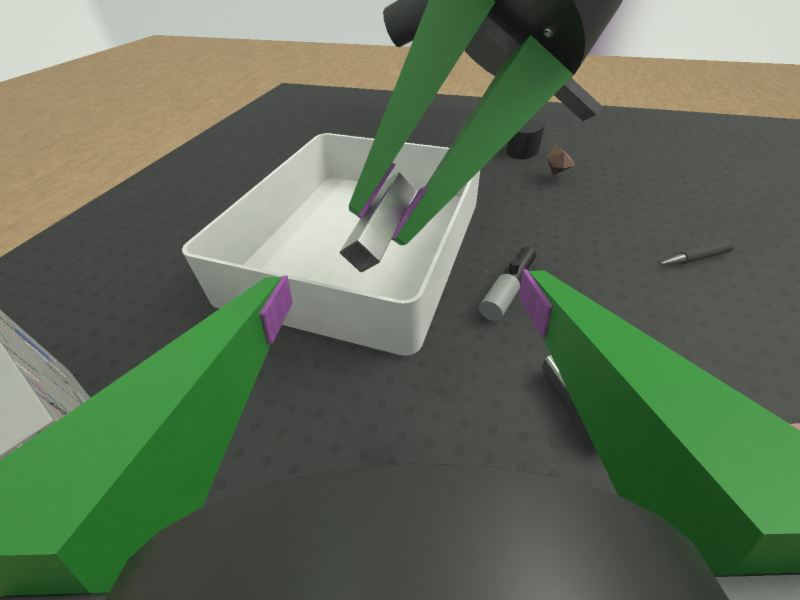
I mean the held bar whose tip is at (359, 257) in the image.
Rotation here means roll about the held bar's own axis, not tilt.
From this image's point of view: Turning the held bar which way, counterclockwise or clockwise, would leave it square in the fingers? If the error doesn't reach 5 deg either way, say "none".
Counterclockwise

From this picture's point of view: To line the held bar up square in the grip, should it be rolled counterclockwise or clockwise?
Counterclockwise
